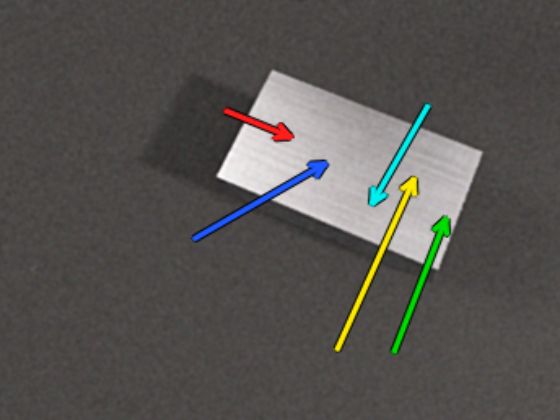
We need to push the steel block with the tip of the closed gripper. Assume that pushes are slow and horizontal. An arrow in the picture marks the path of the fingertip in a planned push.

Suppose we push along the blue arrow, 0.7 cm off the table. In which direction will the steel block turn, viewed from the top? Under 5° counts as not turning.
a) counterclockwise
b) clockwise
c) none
b

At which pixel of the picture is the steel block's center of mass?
(356, 182)

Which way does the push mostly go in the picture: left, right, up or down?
right

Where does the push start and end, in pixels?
From (194, 238) to (324, 163)
